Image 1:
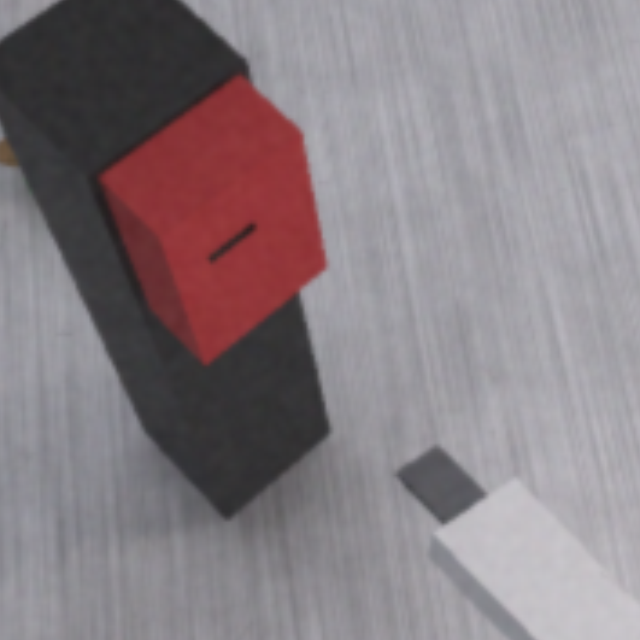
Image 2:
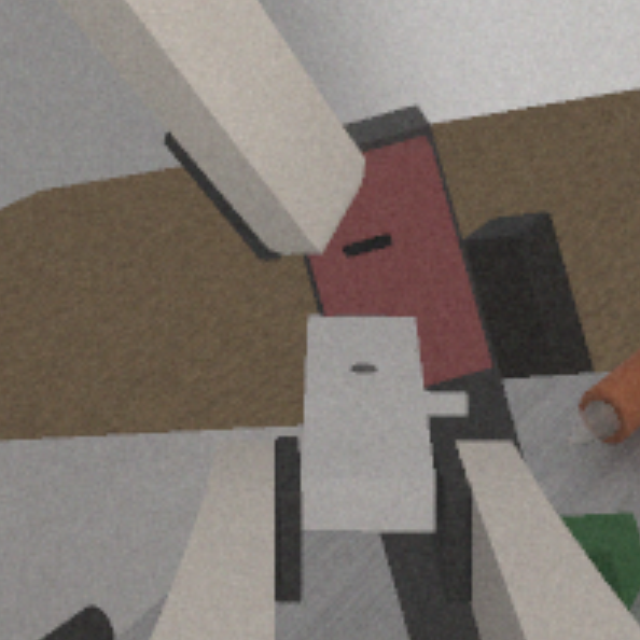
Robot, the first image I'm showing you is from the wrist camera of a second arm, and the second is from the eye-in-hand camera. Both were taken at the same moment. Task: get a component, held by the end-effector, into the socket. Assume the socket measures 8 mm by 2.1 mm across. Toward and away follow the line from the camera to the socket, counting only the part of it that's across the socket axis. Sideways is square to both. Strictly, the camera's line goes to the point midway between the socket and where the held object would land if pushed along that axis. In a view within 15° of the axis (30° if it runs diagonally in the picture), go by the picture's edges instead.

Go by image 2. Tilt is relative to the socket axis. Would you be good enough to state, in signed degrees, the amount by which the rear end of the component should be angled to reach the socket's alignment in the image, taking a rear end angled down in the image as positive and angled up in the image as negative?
+3°
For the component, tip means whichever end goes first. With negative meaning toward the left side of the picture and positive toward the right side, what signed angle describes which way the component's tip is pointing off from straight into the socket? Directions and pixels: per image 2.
+3°
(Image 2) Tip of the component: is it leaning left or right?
Right.
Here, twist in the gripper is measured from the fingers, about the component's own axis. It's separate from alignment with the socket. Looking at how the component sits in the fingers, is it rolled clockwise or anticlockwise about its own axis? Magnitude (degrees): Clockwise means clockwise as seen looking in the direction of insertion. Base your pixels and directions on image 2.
0°
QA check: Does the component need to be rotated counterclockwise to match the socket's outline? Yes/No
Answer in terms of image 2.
Yes
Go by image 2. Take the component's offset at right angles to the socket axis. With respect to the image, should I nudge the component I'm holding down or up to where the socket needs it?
up
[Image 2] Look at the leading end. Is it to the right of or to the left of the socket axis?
left
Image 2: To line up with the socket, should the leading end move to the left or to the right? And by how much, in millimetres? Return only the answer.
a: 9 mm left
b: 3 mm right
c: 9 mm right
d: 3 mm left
b
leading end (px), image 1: [416, 460]
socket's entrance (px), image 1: [232, 242]
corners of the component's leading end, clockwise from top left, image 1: [395, 471], [438, 443], [437, 449], [394, 476]
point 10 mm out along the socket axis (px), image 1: [280, 290]
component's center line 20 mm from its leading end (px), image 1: [525, 571]
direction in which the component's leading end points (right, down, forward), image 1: [-0.67, -0.62, 0.41]
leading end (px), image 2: [360, 318]
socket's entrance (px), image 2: [367, 245]
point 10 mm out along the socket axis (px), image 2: [371, 260]
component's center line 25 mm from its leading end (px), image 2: [362, 365]
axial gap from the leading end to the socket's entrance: 40 mm
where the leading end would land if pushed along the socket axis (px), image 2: [347, 251]
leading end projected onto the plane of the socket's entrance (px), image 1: [212, 257]
